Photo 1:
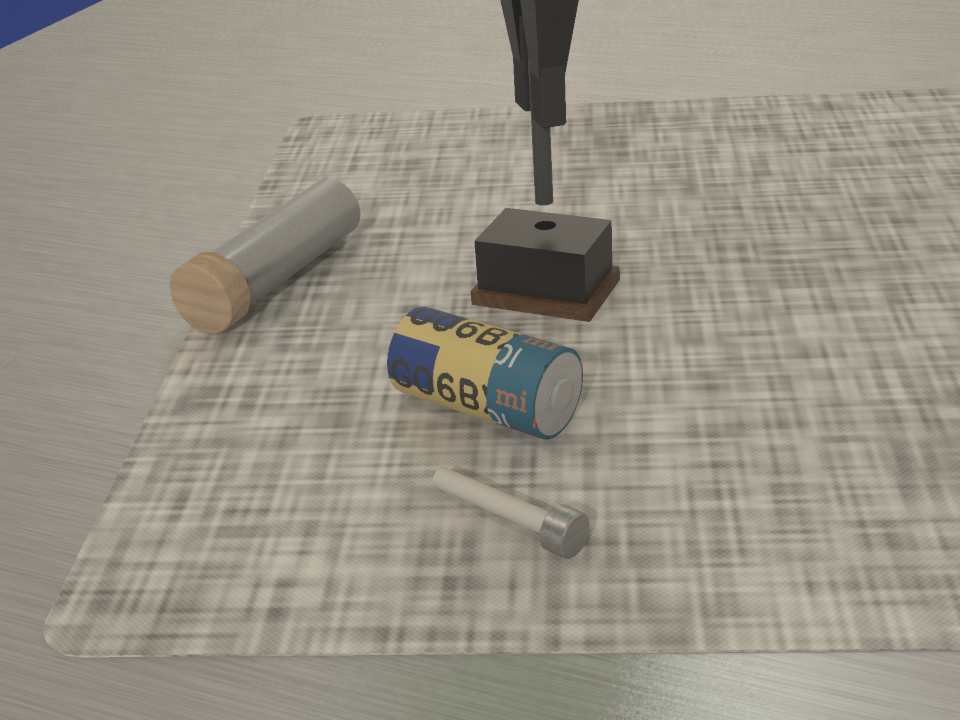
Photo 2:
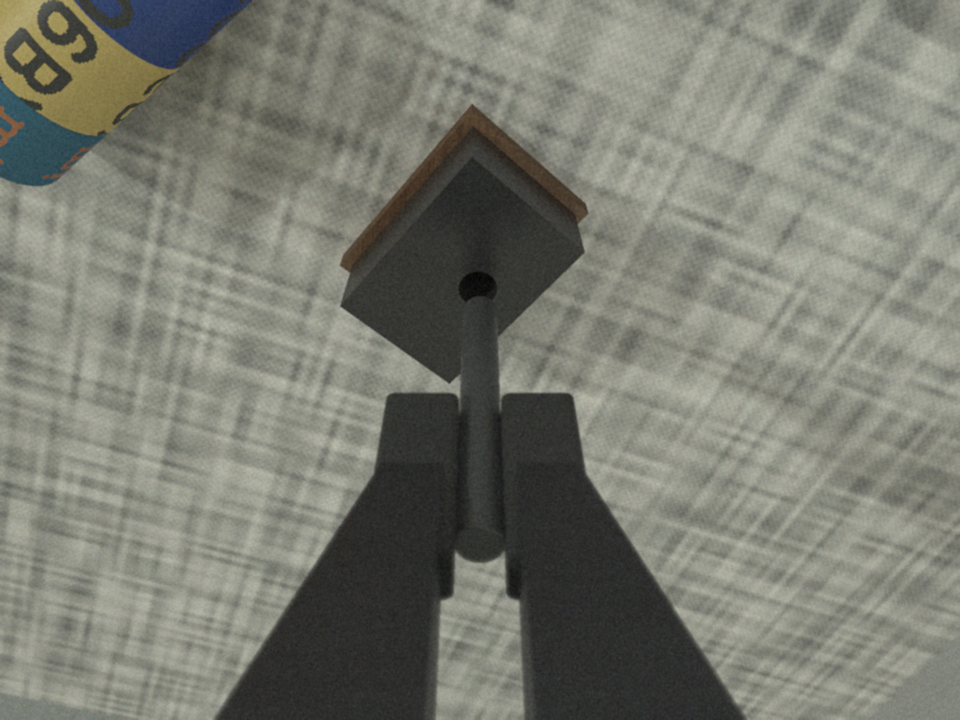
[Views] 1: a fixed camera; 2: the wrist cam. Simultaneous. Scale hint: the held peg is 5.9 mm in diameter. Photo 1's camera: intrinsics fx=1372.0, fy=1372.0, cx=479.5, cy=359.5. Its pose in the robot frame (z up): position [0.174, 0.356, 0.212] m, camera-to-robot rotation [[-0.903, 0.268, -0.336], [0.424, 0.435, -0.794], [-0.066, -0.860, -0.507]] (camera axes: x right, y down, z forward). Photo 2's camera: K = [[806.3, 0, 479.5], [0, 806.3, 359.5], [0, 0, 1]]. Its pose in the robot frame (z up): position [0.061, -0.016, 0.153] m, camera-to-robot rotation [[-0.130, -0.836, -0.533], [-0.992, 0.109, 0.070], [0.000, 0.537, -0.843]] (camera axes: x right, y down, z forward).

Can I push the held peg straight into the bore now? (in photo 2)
Yes. It's lined up and straight, so guide it straight in.
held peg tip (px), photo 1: (544, 201)
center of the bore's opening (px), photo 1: (545, 225)
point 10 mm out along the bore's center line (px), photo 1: (543, 197)
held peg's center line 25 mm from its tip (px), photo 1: (540, 128)
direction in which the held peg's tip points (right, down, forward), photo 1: [0.07, 0.86, 0.51]
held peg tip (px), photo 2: (480, 311)
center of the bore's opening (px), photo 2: (477, 288)
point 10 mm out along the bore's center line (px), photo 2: (477, 316)
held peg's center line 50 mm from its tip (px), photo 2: (480, 514)
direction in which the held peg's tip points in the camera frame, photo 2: [0.00, -0.54, 0.84]
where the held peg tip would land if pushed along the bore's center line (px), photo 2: (480, 289)
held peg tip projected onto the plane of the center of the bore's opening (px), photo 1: (545, 224)
